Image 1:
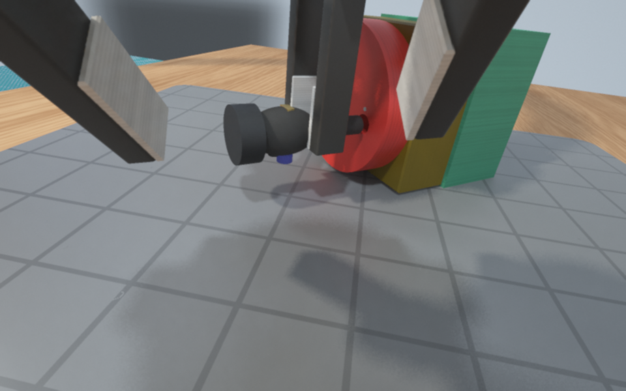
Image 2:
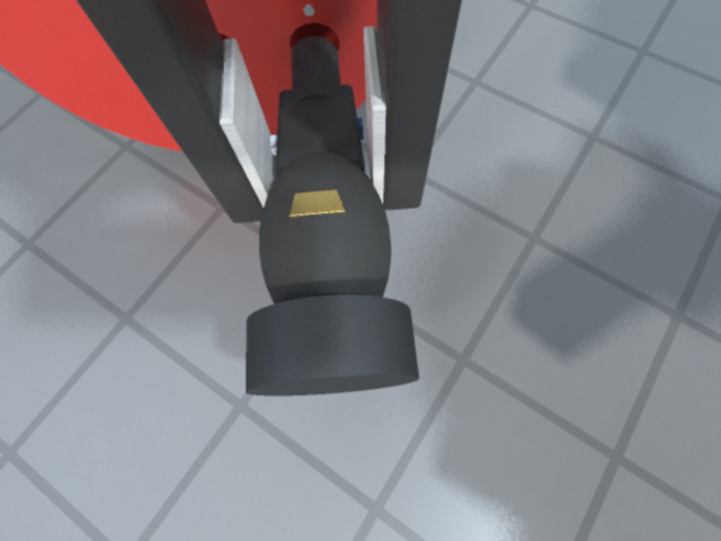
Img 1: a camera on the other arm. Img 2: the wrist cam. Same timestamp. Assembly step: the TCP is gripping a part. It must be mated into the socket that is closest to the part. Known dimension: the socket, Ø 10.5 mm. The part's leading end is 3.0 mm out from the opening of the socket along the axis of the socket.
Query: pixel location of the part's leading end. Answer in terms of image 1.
(357, 124)

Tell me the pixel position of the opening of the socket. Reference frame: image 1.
(362, 124)

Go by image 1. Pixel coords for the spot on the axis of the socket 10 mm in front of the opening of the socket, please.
(347, 125)

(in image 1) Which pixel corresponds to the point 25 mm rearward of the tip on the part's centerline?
(316, 128)

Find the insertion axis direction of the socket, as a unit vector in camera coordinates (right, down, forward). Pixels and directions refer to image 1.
[0.88, -0.16, 0.45]

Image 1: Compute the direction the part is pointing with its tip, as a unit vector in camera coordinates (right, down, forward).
[0.87, -0.17, 0.46]

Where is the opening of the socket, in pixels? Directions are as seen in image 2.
(314, 45)

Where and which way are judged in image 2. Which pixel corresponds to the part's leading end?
(314, 55)

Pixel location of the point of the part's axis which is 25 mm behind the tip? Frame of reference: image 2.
(320, 155)

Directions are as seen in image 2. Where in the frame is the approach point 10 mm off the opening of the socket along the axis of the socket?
(316, 82)

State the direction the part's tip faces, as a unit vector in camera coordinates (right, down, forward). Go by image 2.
[-0.08, -0.93, 0.35]

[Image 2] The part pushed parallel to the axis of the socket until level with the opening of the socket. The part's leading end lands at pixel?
(314, 45)

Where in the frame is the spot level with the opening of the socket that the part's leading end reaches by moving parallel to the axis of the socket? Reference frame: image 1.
(362, 124)

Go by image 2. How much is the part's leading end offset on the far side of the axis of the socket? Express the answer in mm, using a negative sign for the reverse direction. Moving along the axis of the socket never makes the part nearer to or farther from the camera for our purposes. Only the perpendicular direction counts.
0.0
